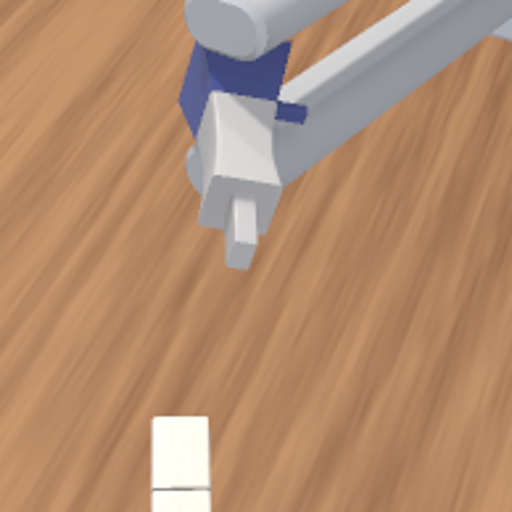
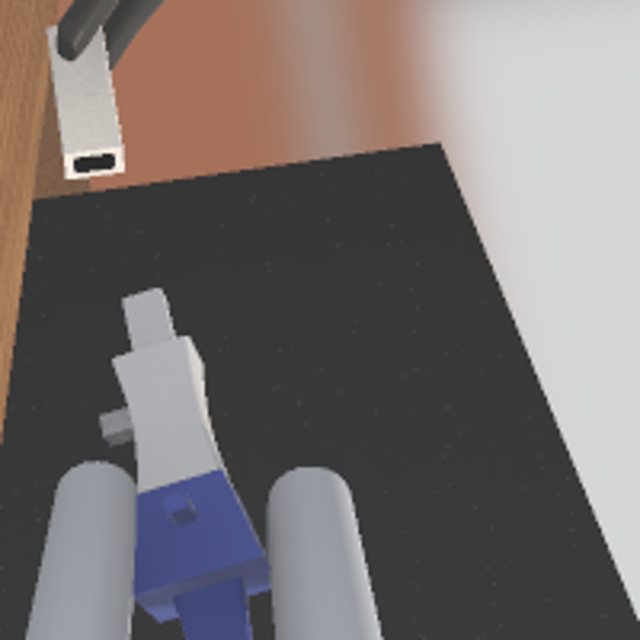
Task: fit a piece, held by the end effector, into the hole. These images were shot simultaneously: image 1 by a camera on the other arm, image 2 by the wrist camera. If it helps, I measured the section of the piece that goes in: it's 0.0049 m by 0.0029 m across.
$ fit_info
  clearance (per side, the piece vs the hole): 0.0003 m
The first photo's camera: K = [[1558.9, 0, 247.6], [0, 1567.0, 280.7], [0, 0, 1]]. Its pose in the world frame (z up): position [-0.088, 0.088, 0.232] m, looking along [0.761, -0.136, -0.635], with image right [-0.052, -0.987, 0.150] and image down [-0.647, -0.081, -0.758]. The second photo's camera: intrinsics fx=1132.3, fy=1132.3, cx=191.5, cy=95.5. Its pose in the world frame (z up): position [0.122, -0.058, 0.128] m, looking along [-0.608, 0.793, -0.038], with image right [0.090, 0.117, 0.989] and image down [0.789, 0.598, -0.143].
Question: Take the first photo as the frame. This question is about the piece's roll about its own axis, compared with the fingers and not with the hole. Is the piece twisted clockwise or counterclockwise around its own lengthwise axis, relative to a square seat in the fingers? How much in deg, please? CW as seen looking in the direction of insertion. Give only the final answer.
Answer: Counterclockwise, 13.2°
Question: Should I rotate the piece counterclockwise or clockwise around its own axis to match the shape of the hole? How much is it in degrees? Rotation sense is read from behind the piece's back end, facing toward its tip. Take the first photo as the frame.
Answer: Clockwise, 13.2°
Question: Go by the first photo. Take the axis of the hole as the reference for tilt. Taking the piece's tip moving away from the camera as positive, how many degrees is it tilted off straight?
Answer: 2.6°
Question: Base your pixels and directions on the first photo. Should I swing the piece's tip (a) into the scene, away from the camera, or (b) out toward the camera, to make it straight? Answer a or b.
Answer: b
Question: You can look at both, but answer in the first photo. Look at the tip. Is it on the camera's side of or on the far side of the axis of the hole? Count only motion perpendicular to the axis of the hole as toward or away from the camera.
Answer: Camera's side
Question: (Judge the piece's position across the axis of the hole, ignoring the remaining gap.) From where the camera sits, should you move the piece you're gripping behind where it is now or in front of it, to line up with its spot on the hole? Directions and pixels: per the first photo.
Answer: Behind
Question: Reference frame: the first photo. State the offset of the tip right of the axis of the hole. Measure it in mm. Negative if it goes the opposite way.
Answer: +8
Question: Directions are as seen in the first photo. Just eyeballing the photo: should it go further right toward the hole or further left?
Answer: It should go further left.
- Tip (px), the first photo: [241, 255]
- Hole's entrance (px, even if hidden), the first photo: [180, 440]
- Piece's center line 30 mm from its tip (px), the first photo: [235, 91]
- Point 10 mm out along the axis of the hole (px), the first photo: [180, 372]
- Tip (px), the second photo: [143, 297]
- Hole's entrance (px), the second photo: [94, 163]
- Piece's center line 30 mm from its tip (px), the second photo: [200, 549]
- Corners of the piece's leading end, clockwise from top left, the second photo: [121, 298], [160, 286], [166, 296], [127, 308]
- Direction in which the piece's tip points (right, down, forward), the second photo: [-0.22, -0.76, 0.61]
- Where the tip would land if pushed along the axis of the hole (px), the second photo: [114, 127]
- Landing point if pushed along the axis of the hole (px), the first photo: [250, 421]
